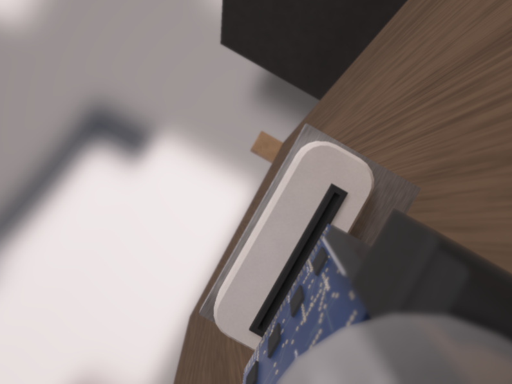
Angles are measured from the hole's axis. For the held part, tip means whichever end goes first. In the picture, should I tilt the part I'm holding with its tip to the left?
Yes

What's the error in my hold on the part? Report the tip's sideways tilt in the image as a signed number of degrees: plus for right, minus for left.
2°

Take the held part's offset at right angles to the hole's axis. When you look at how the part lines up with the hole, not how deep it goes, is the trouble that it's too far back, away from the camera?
Yes

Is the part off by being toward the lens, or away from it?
Away from the lens, 7.2 mm.

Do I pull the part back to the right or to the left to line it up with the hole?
right
